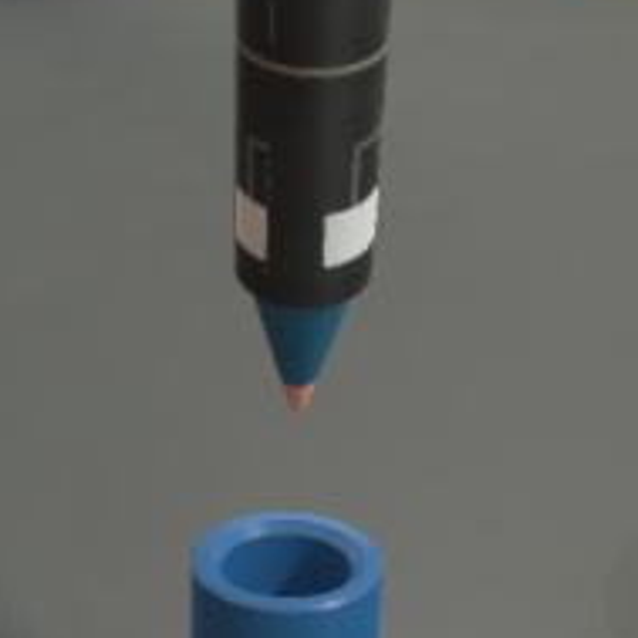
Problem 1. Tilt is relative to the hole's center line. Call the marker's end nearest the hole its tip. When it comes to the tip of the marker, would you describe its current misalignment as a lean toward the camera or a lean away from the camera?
Away
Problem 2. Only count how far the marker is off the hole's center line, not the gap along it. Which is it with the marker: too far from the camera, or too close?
Too far from the camera, 2.2 mm.
